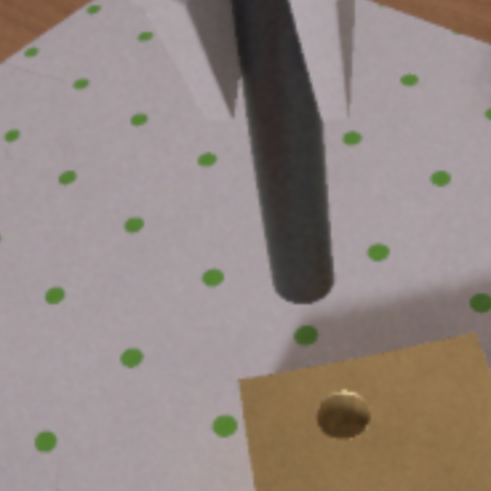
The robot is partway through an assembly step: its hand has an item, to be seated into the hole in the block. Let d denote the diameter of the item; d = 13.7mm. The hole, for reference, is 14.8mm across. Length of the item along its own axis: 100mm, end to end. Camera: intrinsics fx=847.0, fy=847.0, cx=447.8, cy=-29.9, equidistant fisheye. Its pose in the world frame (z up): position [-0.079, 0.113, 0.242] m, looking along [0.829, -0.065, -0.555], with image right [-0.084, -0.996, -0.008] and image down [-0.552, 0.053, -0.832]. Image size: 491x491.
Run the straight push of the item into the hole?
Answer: Not yet. Swing the item's upper end 3 deg left, pivoting on its lower end. Move the item 2 mm right and 1 mm towards the camera. Then slide it straight in.

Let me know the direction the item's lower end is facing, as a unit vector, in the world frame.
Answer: [0.00, 0.06, -1.00]

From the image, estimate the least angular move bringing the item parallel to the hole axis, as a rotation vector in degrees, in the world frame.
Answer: [-3, 0, 0]

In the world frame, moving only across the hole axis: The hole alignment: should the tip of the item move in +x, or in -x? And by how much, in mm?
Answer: 0 mm

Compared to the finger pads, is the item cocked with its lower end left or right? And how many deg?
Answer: left, 5 deg
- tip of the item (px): (303, 279)
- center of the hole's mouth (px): (343, 415)
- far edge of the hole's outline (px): (337, 393)
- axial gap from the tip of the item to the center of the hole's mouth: 67 mm
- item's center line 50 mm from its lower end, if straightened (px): (267, 113)
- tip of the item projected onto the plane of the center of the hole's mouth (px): (336, 414)
